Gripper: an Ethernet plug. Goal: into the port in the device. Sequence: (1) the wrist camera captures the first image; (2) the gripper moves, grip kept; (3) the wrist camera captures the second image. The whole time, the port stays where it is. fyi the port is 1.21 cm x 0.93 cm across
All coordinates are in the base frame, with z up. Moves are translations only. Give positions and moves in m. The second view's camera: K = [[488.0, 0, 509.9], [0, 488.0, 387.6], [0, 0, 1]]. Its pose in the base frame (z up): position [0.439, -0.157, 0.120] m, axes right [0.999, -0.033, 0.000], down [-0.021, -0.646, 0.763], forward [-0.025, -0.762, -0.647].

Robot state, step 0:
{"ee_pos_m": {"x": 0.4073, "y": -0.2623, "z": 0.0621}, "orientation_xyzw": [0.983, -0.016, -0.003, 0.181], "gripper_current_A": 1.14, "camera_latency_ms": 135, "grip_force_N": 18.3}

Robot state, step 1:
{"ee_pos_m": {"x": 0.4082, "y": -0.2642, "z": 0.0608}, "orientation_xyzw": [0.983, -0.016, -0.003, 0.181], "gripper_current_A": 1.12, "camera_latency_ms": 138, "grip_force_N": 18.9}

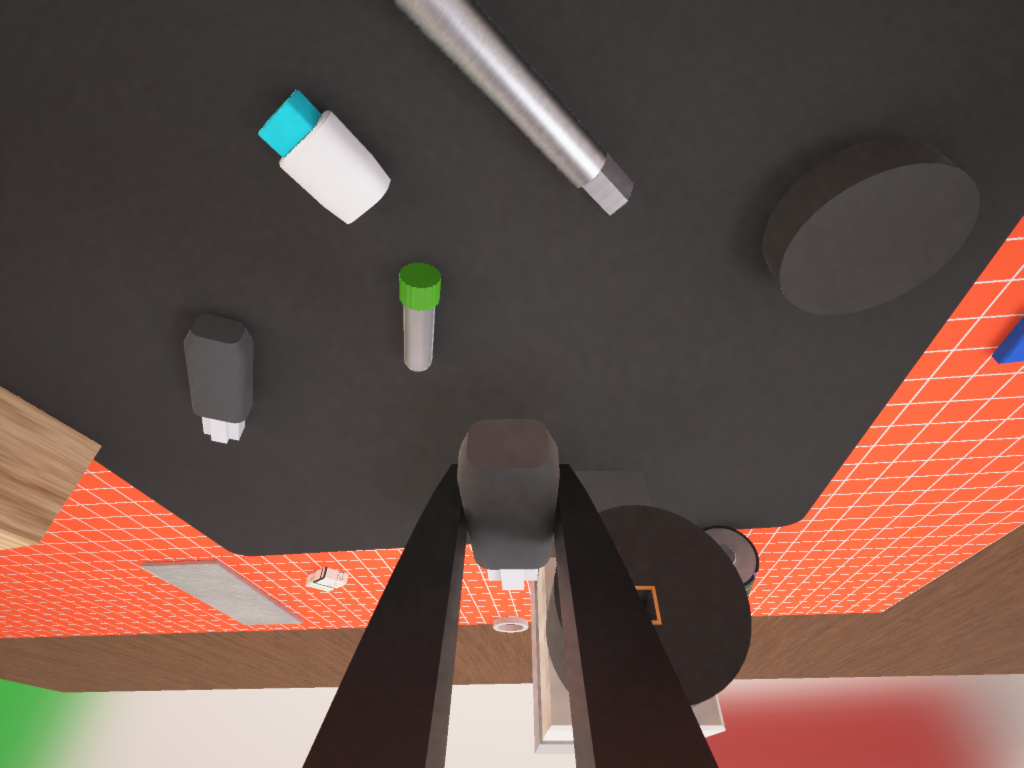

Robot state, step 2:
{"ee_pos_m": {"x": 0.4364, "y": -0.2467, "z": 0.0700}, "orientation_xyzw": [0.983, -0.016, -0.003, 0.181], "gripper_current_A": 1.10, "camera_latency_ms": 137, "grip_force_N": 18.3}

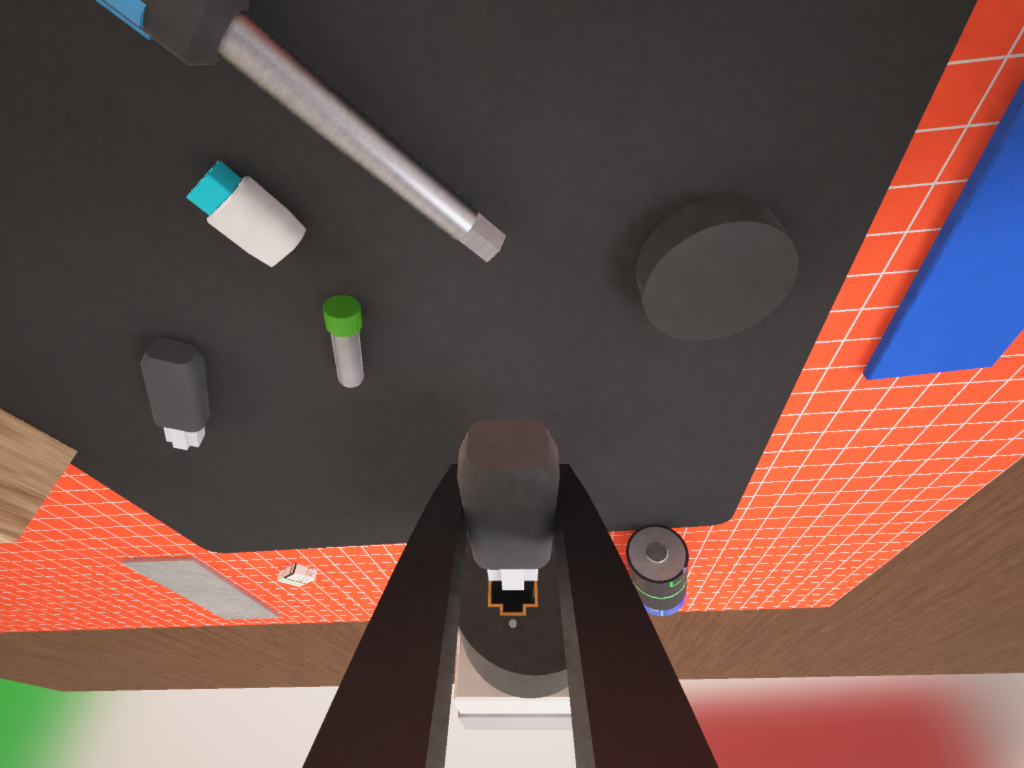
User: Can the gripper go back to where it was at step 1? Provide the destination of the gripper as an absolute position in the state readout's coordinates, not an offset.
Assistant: {"x": 0.4082, "y": -0.2642, "z": 0.0608}

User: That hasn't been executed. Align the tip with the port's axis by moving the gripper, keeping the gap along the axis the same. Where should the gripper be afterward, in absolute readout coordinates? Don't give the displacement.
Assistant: {"x": 0.4364, "y": -0.2467, "z": 0.0690}

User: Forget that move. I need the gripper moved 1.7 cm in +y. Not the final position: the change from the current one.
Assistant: {"x": 0.0000, "y": 0.0170, "z": 0.0000}
